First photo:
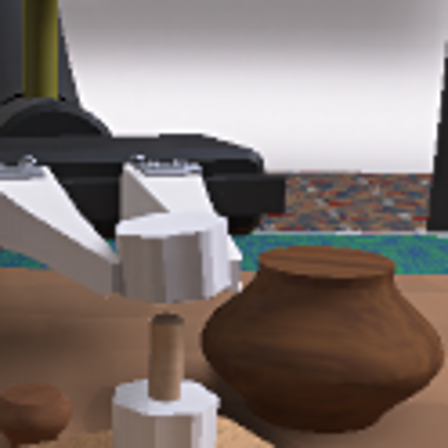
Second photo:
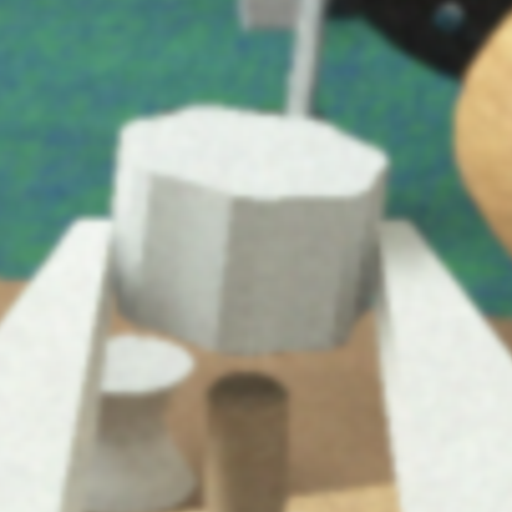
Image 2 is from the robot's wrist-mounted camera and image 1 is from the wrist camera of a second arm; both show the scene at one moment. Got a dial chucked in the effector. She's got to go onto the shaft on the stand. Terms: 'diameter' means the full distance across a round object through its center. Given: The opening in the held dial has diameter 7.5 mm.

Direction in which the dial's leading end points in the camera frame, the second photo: [-0.11, 0.98, 0.19]
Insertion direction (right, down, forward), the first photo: [0.00, 0.95, 0.30]
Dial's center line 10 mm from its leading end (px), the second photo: (249, 195)
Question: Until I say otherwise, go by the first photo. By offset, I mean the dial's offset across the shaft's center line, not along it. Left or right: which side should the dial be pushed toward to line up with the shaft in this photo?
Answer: left
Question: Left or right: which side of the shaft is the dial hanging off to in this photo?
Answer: right
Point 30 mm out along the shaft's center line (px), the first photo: (172, 177)
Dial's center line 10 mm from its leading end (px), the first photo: (170, 242)
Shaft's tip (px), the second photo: (246, 383)
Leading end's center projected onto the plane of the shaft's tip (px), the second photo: (236, 374)
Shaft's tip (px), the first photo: (167, 316)
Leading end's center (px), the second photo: (236, 302)
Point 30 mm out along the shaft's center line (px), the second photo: (246, 52)
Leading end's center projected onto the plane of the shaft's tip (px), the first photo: (173, 319)
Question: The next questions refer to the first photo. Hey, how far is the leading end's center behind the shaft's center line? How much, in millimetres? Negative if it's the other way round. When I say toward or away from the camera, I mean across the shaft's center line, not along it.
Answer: -1.7
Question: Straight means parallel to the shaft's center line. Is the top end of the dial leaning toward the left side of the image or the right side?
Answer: Left side
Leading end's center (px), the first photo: (174, 288)
